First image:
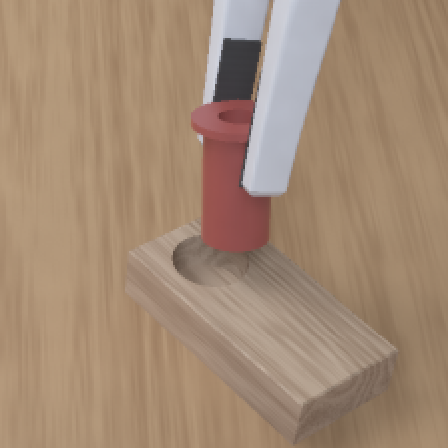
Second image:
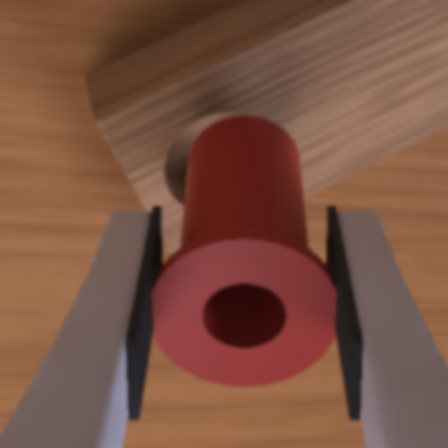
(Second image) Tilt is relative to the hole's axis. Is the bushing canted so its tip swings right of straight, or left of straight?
Right
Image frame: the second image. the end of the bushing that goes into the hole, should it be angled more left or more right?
left
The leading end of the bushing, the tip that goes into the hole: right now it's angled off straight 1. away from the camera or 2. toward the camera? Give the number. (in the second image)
1
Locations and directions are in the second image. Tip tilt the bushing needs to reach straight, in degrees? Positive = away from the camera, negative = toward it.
-6°
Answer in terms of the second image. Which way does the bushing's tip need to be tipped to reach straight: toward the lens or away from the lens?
Toward the lens, by 6°.
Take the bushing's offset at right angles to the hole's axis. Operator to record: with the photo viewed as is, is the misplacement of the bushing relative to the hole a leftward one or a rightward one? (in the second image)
Rightward
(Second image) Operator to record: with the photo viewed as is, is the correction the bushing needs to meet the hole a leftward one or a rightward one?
Leftward
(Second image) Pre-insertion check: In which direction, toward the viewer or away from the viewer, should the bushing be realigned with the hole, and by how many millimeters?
Away from the viewer, 4.6 mm
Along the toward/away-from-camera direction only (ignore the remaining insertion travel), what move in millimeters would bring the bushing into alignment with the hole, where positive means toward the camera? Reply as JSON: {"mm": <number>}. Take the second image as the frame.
{"mm": -4.6}
